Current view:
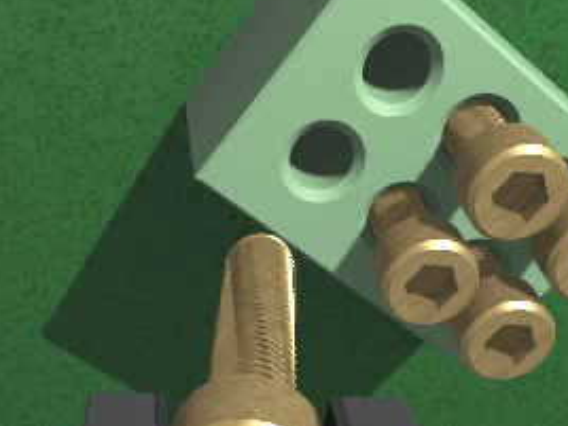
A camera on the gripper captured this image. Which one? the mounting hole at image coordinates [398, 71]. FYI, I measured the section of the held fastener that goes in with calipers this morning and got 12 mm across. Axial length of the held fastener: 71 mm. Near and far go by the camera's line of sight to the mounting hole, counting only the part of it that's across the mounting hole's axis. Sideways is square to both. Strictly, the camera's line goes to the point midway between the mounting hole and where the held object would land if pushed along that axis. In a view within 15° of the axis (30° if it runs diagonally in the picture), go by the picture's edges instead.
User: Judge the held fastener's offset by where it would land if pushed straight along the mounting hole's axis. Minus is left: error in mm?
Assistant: -34.9 mm

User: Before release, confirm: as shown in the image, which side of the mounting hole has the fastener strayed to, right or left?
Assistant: Left

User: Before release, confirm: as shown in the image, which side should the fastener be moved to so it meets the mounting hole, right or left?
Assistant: Right

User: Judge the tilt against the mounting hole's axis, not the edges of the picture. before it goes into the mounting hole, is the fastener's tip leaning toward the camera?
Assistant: no

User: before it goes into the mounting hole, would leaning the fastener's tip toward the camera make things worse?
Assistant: no

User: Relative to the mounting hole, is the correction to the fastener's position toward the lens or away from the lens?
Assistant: Toward the lens

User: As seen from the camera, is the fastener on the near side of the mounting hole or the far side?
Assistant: far

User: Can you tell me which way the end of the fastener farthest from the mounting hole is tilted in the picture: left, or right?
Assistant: Left

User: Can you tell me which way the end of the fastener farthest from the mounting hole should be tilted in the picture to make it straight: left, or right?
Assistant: Right
